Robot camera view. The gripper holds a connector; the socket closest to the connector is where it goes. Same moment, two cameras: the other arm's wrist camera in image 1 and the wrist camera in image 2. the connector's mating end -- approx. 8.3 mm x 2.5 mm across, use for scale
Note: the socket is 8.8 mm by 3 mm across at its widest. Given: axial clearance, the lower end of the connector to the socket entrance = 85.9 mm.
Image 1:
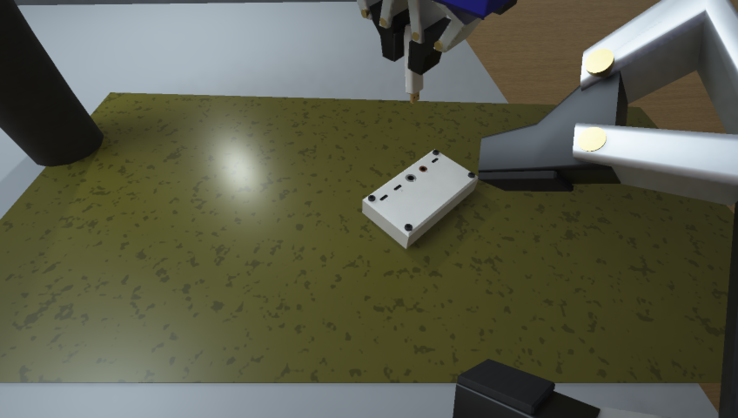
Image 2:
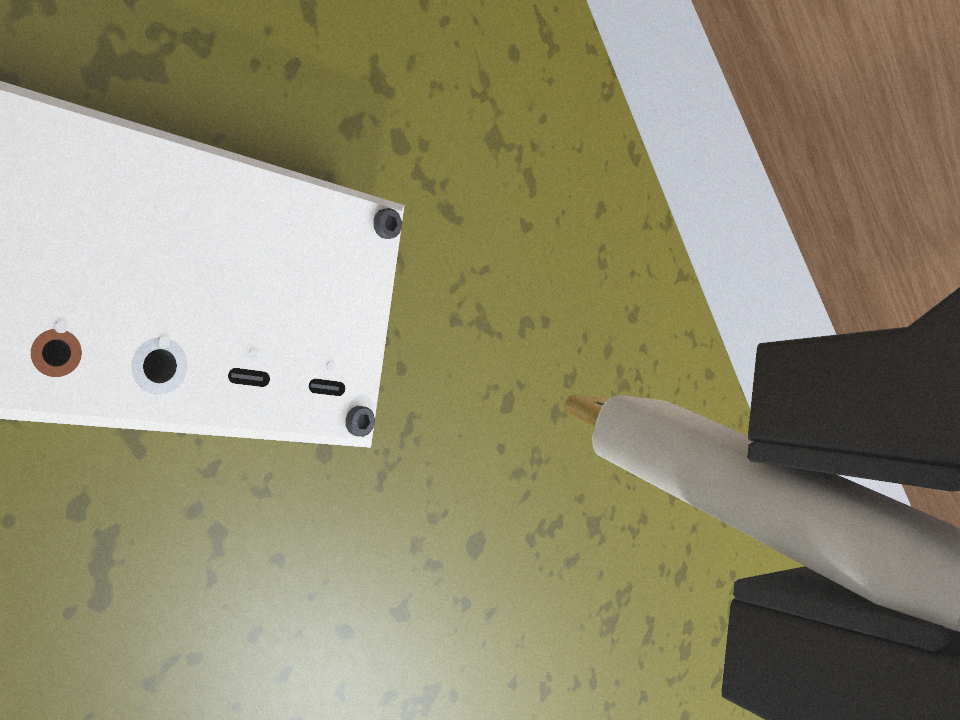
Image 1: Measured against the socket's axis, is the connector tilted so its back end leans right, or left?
left

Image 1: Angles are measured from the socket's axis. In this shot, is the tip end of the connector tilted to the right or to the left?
It's tilted to the right.

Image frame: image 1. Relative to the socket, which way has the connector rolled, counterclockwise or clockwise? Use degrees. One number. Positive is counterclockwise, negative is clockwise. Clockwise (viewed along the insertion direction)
2

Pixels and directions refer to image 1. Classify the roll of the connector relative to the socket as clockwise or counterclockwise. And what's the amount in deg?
counterclockwise, 2 degrees

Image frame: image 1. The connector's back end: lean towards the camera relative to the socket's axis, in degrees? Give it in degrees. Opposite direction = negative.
-10

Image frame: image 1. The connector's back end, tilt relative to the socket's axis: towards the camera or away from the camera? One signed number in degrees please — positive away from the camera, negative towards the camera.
10

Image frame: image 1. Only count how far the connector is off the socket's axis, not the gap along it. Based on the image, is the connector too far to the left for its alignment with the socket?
No

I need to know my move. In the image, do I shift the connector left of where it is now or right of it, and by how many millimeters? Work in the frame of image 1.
Left of it, 3.0 mm
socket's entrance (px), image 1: [397, 187]
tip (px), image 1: [414, 101]
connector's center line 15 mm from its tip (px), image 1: [414, 78]
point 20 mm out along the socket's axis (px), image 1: [400, 171]
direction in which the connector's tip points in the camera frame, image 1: [0.11, 0.76, 0.64]
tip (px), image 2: [588, 405]
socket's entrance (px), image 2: [249, 377]
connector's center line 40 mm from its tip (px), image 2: [915, 562]
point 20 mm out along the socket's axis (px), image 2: [304, 385]
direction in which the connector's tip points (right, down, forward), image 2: [-0.59, -0.29, 0.76]
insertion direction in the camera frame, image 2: [-0.66, -0.05, 0.75]
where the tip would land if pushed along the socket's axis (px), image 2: [243, 363]
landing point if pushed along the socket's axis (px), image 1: [401, 188]

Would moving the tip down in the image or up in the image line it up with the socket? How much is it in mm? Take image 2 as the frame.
down, 2.5 mm

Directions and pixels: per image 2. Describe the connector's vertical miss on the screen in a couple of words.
Too far up
